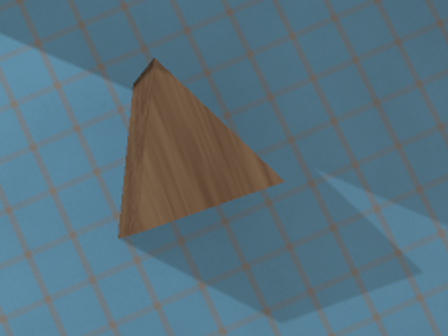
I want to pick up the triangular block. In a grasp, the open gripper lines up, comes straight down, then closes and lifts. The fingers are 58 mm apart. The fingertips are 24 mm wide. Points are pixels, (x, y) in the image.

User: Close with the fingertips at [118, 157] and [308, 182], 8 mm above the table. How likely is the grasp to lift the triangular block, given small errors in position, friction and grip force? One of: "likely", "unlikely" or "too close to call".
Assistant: likely
